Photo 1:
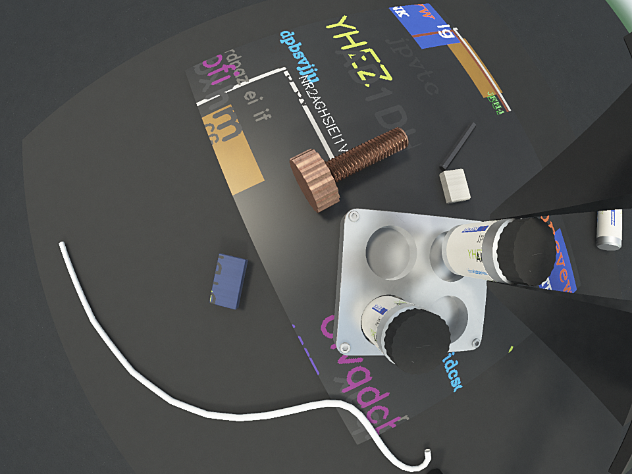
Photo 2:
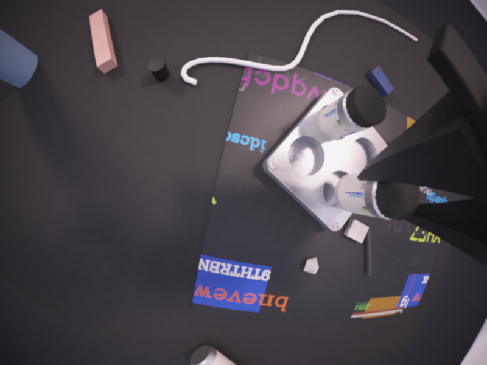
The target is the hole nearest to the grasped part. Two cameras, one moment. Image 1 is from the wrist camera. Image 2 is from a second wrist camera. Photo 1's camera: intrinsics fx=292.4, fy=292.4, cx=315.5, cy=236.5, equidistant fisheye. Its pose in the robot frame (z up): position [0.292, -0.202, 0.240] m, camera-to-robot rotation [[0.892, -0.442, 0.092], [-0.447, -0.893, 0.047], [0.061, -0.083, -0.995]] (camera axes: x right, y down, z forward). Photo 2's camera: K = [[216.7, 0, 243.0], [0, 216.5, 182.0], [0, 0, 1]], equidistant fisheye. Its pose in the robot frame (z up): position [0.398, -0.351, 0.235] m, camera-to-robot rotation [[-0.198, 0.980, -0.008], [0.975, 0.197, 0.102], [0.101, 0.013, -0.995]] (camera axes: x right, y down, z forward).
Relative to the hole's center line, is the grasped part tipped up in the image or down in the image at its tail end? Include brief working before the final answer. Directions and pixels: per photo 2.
Leading end at (349, 193)
50 mm back along its center line: (386, 194)
If it were straight, that would be at (388, 197)
The difference has a component of 2.6 px up in the image
At about 1.51 px/mm, that's 2.6 / 1.51 = 1.7 mm
Its tail end leans asin(1.7 / 50) = 2° that way, so its leading end points down in the image
Answer: up
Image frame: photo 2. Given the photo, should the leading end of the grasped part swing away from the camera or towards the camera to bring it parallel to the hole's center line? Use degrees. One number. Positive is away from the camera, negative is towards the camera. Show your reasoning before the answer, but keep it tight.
Leading end at (349, 193)
50 mm back along its center line: (386, 194)
If it were straight, that would be at (388, 197)
The difference has a component of 2.4 px towards the camera
At about 1.01 px/mm, that's 2.4 / 1.01 = 2.4 mm
Its tail end leans asin(2.4 / 50) = 3° that way, so its leading end points away from the camera
Answer: -3
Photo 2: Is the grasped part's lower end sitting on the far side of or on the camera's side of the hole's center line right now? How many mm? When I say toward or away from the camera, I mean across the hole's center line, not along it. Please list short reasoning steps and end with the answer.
Photo 2: leading end at (349, 193), hole at (339, 189)
Photo 1: leading end at (461, 249), hole at (451, 256)
Let g be the gap along the axis, d the offset away from photo 2's camera, and s the offset downward in photo 2
s ≈ 2.3 mm
In photo 2 it looks 9.0 mm out along the axis: 0.52 g + 0.85 d - 0.01 s = 9.0
In photo 1 it looks 6.5 mm out along the axis: 0.5 g - 0.45 d + 0.74 s = 6.5
Solving: g = 12.4 mm, d = 3.1 mm
Answer: far side, 3.1 mm
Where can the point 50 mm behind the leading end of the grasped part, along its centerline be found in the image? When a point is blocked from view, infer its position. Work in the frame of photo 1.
(511, 251)
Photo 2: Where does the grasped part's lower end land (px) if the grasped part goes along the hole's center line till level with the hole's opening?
(342, 192)
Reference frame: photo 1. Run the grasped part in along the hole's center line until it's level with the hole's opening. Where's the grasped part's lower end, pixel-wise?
(452, 250)
